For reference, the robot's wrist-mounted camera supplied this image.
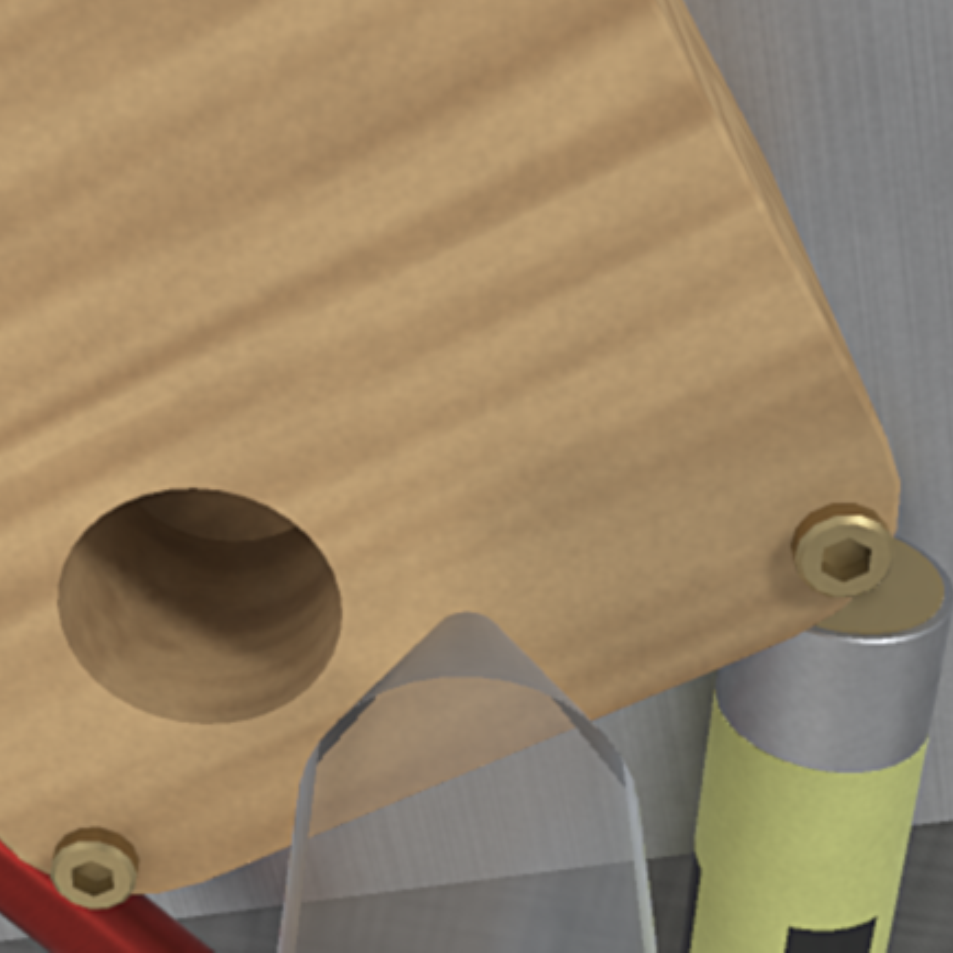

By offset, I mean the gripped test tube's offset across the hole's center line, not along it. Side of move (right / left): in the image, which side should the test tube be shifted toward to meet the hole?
Left
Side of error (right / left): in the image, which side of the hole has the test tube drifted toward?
Right
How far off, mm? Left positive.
-16.9 mm
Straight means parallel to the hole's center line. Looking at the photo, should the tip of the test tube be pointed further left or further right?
It should be pointed further left.
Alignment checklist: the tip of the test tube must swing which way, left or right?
left
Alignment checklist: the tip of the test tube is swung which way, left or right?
right
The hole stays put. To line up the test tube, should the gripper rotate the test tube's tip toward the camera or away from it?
Rotate the tip 2° toward the camera.
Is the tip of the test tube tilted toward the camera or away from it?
away
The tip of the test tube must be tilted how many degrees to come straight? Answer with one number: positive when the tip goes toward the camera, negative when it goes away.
+2°
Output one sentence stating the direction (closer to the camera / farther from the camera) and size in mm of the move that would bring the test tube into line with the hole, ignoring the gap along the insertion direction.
Move it 4.9 mm farther from the camera.
